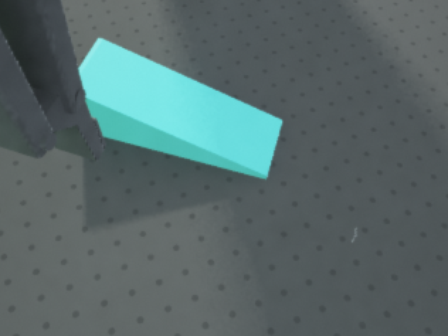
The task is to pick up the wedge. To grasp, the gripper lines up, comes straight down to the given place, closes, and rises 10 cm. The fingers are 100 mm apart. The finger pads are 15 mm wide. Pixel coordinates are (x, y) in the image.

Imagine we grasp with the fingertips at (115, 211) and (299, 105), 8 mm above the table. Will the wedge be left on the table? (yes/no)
yes
